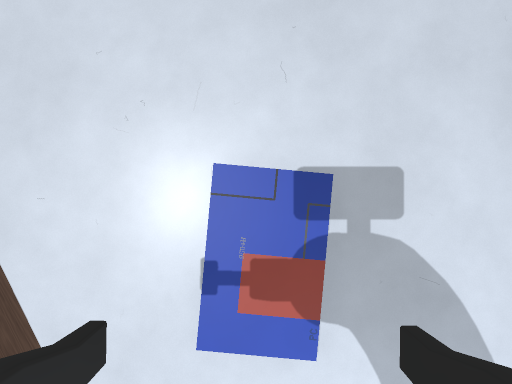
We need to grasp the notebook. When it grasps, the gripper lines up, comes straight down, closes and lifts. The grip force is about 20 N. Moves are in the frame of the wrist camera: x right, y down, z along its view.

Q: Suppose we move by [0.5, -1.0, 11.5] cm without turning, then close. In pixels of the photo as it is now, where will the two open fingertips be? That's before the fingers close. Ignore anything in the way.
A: [186, 255] and [338, 257]

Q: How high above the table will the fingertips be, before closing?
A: 0.7 cm

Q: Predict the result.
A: It's held firmly, and lifts cleanly.
